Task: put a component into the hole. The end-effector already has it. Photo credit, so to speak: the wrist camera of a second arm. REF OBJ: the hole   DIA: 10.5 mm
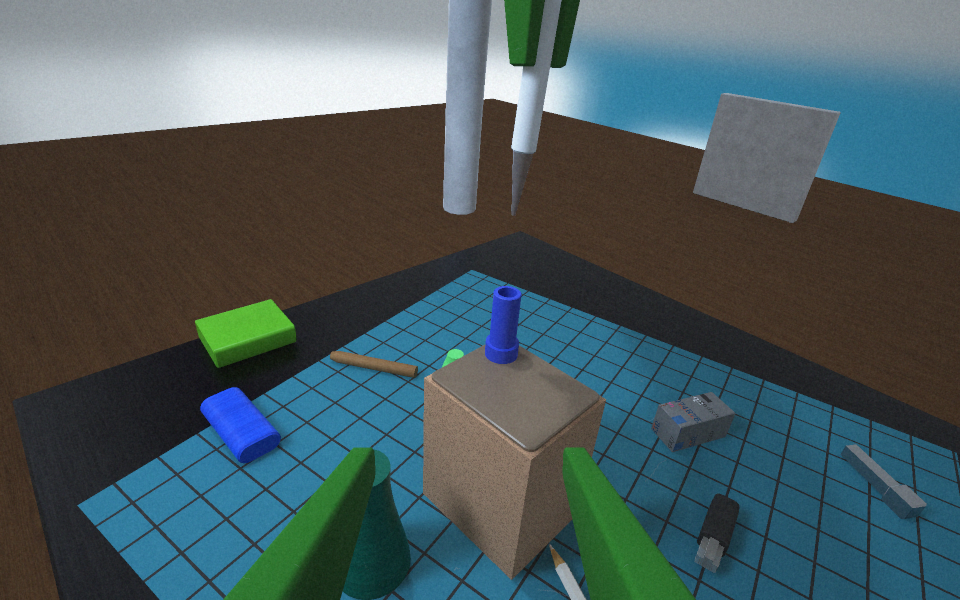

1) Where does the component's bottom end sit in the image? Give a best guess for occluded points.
(513, 214)
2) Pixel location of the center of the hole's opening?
(507, 292)
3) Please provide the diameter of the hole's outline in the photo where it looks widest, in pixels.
20 px
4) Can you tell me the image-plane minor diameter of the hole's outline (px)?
10 px
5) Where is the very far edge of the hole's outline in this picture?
(508, 287)
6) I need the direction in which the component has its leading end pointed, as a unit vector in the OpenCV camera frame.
[-0.11, 0.85, 0.51]
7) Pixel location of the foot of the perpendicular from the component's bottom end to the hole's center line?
(515, 214)
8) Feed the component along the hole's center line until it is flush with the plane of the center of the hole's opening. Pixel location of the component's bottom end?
(505, 293)
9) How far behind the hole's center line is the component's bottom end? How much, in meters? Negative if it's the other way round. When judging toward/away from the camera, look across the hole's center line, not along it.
-0.0010
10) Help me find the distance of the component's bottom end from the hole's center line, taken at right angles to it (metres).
0.0015 m
